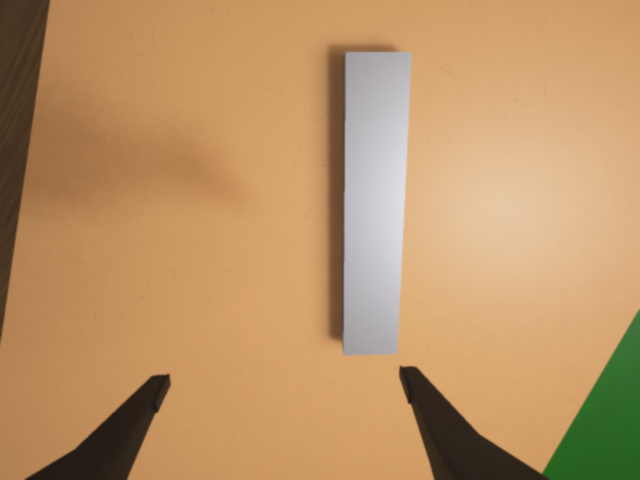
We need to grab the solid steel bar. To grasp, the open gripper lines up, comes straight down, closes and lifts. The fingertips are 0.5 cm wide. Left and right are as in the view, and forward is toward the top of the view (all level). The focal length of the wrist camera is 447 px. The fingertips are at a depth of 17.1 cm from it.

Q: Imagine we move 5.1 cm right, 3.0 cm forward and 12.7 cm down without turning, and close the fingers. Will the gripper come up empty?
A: No
